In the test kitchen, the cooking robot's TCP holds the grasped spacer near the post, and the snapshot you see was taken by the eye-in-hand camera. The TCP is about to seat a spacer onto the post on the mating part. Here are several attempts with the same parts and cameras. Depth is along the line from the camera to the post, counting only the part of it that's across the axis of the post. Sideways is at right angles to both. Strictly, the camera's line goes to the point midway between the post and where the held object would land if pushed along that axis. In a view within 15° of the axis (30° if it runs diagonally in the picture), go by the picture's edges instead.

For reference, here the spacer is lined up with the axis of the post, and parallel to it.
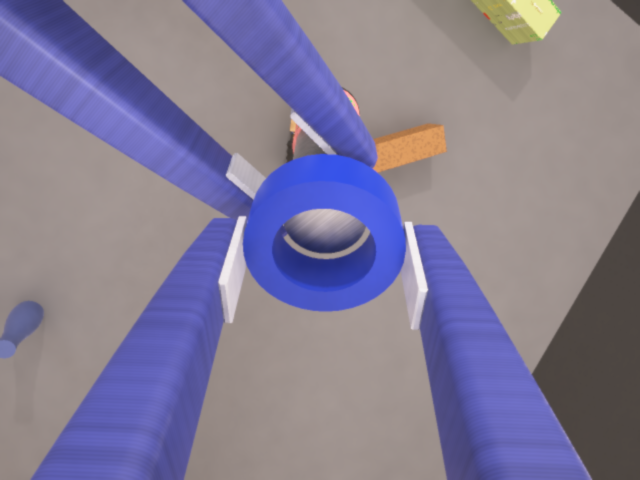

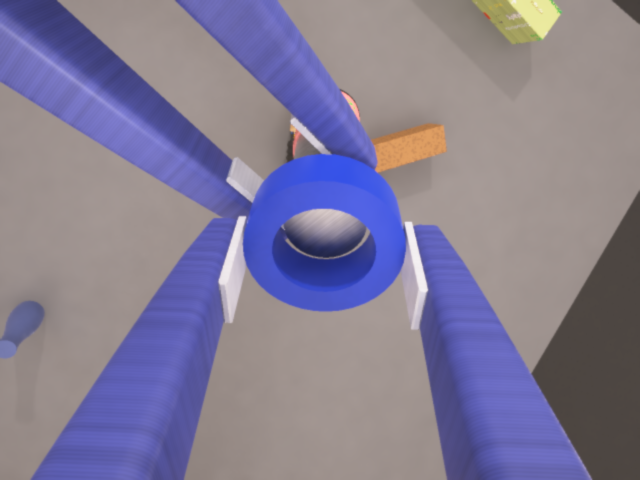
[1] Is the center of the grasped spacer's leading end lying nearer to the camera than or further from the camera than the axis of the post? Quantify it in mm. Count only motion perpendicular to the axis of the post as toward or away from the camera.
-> 1 mm nearer

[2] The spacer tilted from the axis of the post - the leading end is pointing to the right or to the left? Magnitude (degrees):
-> 0 deg
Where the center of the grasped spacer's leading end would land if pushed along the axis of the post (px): x=325, y=221
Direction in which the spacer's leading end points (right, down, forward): [0.03, -0.58, 0.81]

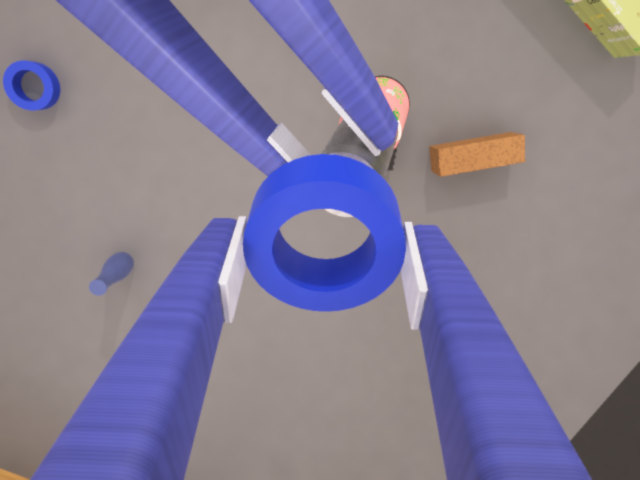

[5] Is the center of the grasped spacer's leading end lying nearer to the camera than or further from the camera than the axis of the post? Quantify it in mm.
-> 2 mm nearer

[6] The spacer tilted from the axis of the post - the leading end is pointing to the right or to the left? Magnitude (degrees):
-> 13 deg left
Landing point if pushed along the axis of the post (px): x=344, y=180
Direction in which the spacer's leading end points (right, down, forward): [0.03, -0.58, 0.81]

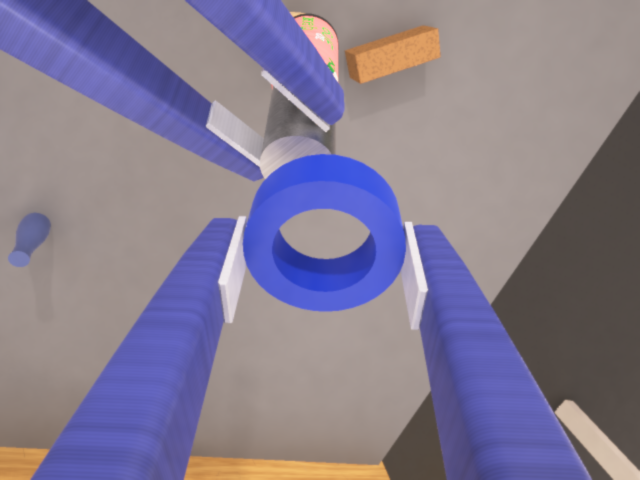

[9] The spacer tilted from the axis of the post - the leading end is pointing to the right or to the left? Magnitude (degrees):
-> 1 deg right
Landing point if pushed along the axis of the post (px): x=326, y=168
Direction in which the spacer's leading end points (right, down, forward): [0.03, -0.58, 0.81]

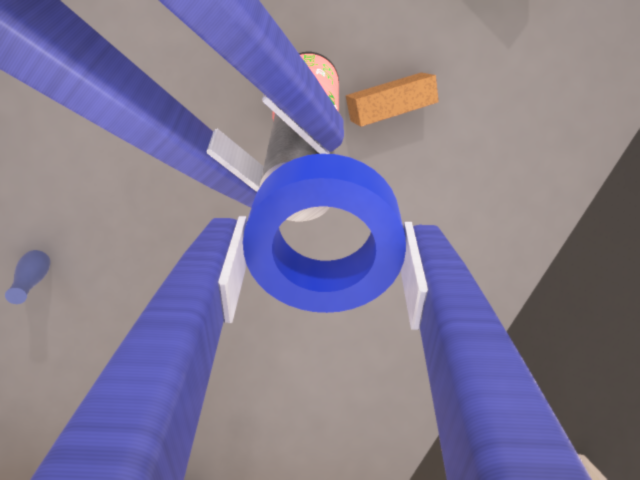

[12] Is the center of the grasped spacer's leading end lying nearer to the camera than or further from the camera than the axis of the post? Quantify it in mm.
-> 4 mm nearer

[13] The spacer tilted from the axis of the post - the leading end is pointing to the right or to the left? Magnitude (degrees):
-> 1 deg right
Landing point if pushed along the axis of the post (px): x=326, y=185
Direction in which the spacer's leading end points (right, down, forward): [0.03, -0.55, 0.83]
